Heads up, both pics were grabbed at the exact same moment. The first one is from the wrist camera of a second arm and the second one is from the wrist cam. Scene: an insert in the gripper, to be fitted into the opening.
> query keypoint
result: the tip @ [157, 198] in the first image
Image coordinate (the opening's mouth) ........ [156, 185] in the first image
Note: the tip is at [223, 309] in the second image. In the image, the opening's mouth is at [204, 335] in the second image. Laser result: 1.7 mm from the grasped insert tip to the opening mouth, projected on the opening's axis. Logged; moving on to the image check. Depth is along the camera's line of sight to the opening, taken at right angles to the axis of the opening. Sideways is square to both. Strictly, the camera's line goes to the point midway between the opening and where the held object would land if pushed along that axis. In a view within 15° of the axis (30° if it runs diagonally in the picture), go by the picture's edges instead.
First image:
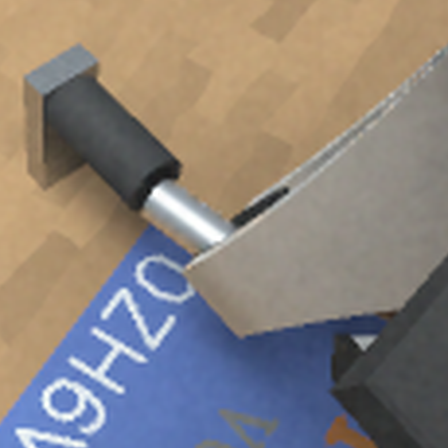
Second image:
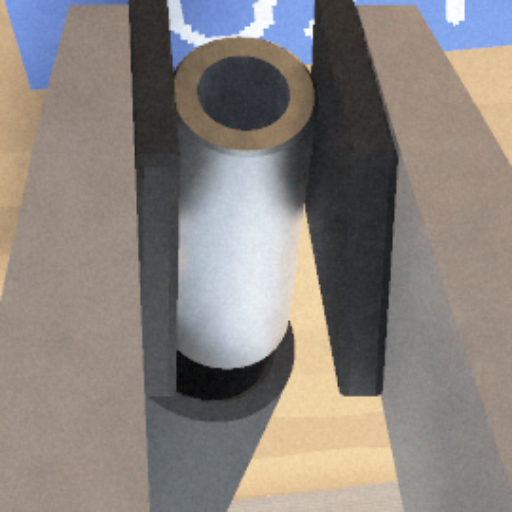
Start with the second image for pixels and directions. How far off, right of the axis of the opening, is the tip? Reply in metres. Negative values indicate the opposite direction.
0.001
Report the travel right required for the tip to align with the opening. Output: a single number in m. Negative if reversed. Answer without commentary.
-0.001
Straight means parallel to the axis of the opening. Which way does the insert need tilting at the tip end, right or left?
Left
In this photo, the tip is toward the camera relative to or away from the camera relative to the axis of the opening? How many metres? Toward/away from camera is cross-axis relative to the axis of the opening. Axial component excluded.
away, 0.001 m
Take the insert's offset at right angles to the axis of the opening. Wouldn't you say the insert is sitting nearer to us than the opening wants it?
No
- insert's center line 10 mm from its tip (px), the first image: [198, 228]
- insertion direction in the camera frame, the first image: [-0.61, -0.65, 0.46]
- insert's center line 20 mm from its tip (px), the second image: [239, 140]
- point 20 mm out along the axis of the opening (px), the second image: [268, 174]
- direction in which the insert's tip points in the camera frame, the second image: [0.00, 0.70, 0.71]
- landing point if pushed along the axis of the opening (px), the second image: [218, 322]
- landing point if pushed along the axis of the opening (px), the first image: [151, 192]
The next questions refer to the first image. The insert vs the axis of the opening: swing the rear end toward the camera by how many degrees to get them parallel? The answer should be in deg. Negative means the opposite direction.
4.3
